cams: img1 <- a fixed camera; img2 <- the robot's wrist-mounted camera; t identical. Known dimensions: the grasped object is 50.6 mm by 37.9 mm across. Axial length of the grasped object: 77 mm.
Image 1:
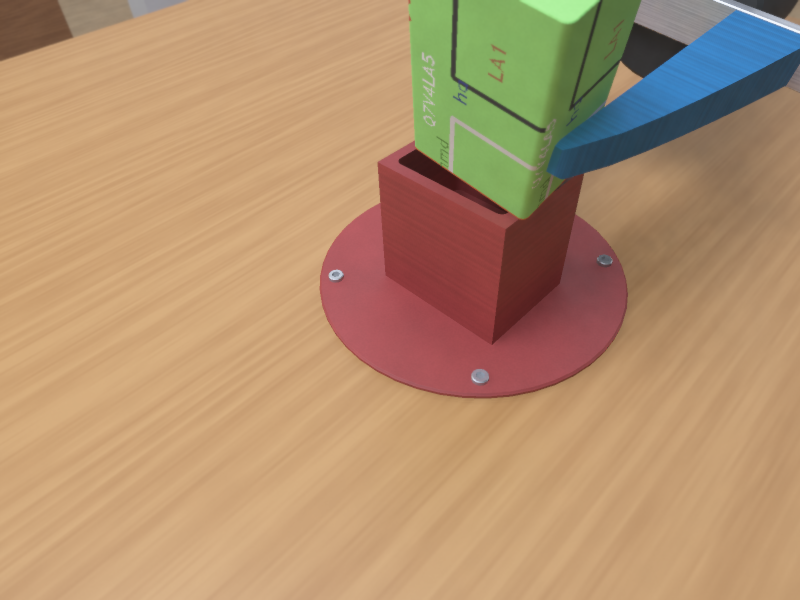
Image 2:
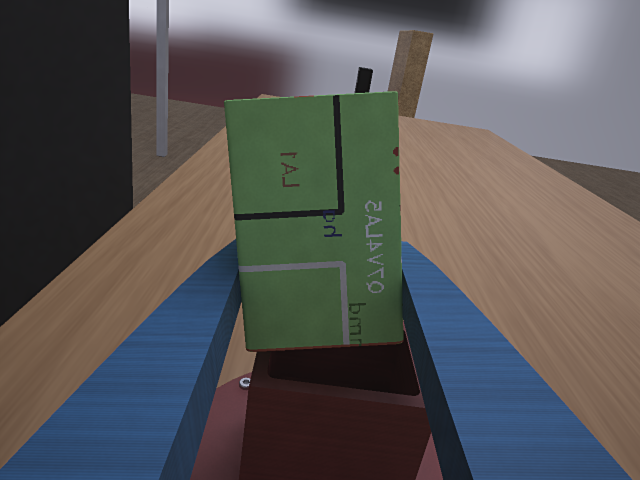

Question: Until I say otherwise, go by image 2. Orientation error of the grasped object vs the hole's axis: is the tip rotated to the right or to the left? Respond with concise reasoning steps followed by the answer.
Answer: Tip at x=324, y=326
50 mm back along its center line: x=316, y=185
If it were straight, that would be at x=348, y=194
The difference has a component of 35.0 px to the left
At about 3.08 px/mm, that's 35.0 / 3.08 = 11.4 mm
Its tail end leans asin(11.4 / 50) = 13° that way, so its tip points to the right
So: Right

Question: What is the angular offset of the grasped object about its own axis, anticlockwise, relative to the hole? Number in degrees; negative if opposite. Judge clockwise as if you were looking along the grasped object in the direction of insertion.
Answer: +1

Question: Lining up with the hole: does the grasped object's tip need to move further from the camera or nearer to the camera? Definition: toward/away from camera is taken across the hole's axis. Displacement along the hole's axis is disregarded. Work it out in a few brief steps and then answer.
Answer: Image 2: tip at x=324, y=326, hole at x=342, y=349
Image 1: tip at x=499, y=150, hole at x=479, y=164
Let g be the gap along the axis, d the offset away from image 2's camera, and s the offset to the right in image 2
s ≈ -8.2 mm
In image 2 it looks 6.5 mm out along the axis: 0.8 g + 0.6 d + 0.02 s = 6.5
In image 1 it looks 5.2 mm out along the axis: 0.84 g - 0.39 d + 0.37 s = 5.2
Solving: g = 9.2 mm, d = -1.2 mm
So: Further

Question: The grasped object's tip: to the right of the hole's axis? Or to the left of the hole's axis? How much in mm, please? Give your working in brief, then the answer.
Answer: Tip at x=324, y=326, hole at x=342, y=349
Gap along the axis ≈ 9.2 mm
Pushed straight in, it lands at x=320, y=347
Its miss has a component of 22.5 px to the left
Scale that way ≈ 2.74 px/mm
Offset = 22.5 / 2.74 = 8.2 mm
So: Left, 8.2 mm

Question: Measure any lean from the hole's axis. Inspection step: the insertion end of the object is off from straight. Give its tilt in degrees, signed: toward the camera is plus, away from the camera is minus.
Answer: 12°

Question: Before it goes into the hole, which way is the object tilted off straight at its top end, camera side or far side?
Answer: Far side
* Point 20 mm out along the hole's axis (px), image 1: x=483, y=116
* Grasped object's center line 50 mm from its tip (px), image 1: x=516, y=32
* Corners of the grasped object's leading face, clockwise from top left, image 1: x=412, y=146, x=478, y=87, x=589, y=155, x=523, y=223
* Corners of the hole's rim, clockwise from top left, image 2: x=278, y=310, x=404, y=327, x=421, y=397, x=265, y=377
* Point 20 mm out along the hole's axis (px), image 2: x=352, y=303
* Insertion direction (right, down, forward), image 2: [-0.15, 0.90, 0.40]
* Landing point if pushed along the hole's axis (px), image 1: x=497, y=172

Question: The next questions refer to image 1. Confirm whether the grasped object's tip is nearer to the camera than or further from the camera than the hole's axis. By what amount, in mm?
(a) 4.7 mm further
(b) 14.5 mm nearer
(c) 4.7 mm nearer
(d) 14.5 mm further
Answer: c

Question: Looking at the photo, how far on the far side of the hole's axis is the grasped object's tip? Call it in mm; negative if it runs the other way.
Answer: -4.7
